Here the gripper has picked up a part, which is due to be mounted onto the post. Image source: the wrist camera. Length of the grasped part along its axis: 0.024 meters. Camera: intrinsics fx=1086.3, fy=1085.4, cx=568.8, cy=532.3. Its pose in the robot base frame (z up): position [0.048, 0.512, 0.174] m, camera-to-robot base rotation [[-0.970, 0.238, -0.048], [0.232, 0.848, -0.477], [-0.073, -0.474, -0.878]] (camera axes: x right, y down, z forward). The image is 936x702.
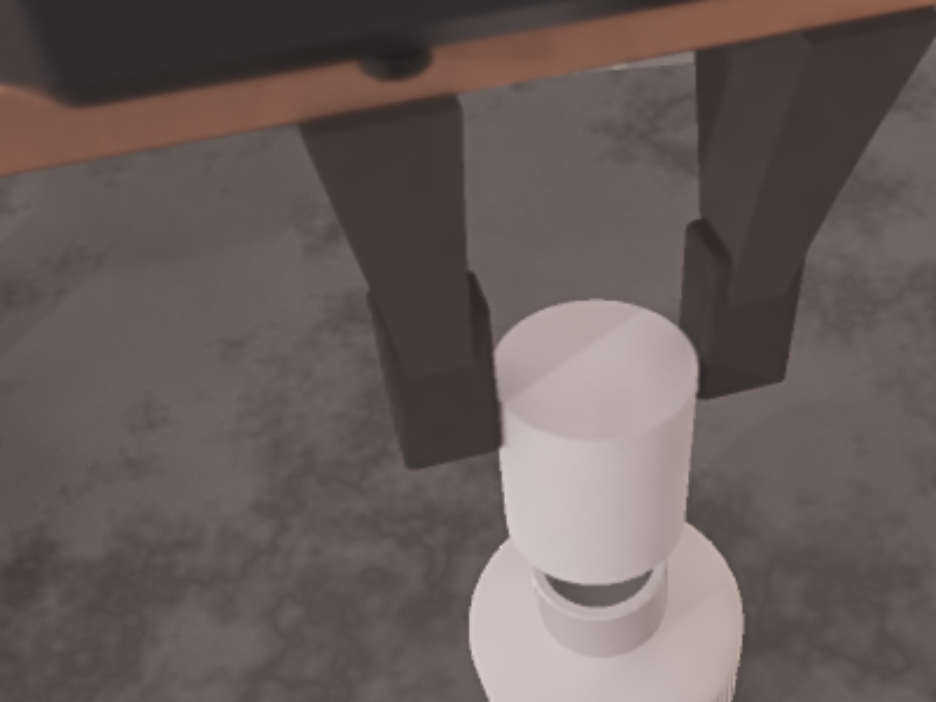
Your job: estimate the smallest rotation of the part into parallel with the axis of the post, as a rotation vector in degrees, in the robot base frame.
[-10, 5, 0]
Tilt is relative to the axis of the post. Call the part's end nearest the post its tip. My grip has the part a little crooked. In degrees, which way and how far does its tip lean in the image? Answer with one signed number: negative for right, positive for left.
4°
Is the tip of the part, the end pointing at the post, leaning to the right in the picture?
No
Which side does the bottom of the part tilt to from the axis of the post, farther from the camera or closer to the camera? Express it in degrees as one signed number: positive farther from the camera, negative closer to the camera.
-11
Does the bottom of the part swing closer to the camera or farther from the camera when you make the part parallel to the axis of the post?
Farther
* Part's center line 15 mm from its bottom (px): (594, 425)
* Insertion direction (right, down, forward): [0.07, 0.47, 0.88]
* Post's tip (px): (598, 555)
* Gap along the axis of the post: 10 mm
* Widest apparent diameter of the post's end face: 139 px
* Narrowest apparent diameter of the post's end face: 123 px
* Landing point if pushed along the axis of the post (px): (599, 551)
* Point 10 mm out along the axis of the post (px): (593, 517)
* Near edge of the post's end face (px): (604, 619)
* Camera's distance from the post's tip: 13.8 cm
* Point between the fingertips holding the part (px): (592, 405)
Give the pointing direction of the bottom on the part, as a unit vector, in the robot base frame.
[0.09, 0.17, -0.98]
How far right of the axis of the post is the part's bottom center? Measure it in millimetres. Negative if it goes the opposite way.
0
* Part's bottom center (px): (595, 514)
